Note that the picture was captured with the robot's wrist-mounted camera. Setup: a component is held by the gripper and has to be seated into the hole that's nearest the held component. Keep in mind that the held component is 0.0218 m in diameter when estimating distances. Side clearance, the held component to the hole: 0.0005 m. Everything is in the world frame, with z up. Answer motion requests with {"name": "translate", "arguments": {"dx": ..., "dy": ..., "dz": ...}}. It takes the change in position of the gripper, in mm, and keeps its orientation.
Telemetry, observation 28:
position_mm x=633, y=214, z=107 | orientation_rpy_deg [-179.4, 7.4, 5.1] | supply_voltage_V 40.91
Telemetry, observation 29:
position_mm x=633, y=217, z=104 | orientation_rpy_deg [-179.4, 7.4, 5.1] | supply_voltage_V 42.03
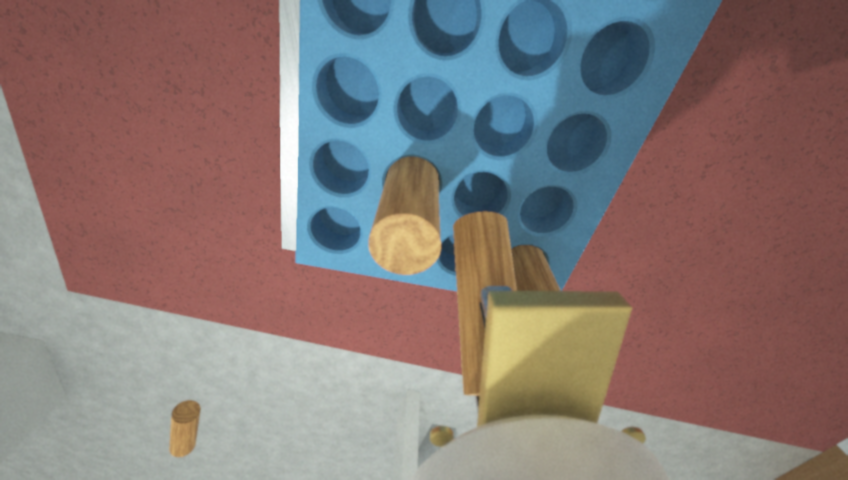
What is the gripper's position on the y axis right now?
217

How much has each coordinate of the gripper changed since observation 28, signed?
x=0, y=3, z=-3

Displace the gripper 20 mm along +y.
{"name": "translate", "arguments": {"dx": 0, "dy": 20, "dz": 0}}

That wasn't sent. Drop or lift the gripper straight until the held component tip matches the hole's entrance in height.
{"name": "translate", "arguments": {"dx": 0, "dy": 0, "dz": -11}}

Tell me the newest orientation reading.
[-179.4, 7.4, 5.1]
